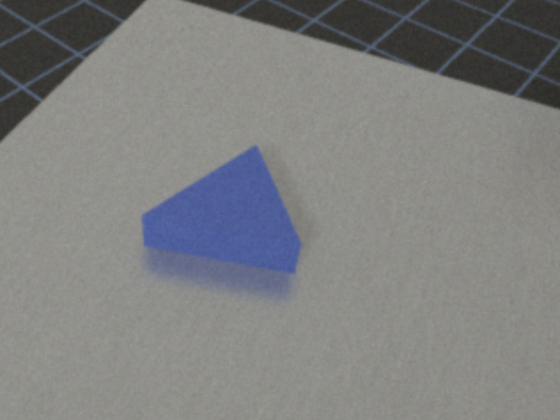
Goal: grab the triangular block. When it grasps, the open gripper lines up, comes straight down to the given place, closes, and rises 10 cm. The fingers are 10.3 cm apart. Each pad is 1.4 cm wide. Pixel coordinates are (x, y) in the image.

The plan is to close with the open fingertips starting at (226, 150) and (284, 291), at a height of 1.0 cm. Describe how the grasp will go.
It's held firmly, and lifts cleanly.
